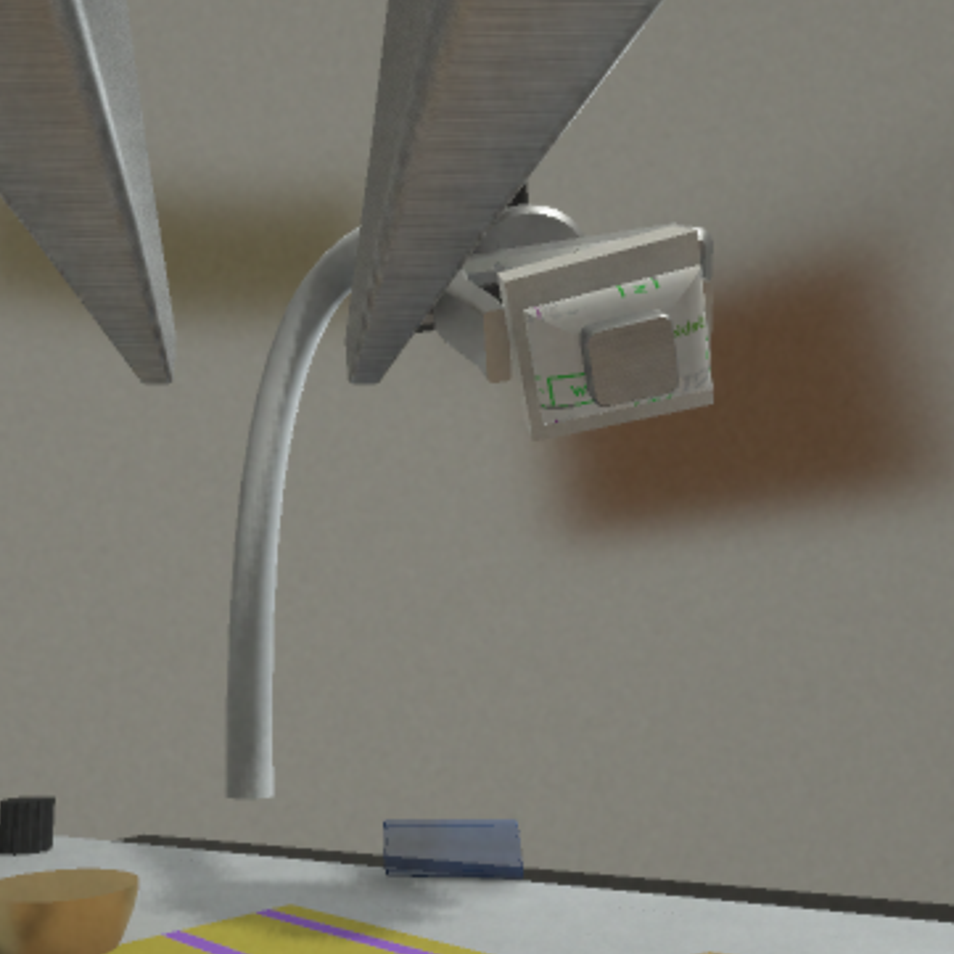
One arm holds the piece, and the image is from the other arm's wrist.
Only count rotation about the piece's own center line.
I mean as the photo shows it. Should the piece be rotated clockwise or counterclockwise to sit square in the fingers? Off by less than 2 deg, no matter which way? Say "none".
Clockwise

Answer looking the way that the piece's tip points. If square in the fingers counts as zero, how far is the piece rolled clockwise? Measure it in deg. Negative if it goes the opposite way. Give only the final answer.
7

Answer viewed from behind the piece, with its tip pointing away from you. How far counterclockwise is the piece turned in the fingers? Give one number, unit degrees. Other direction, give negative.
-7
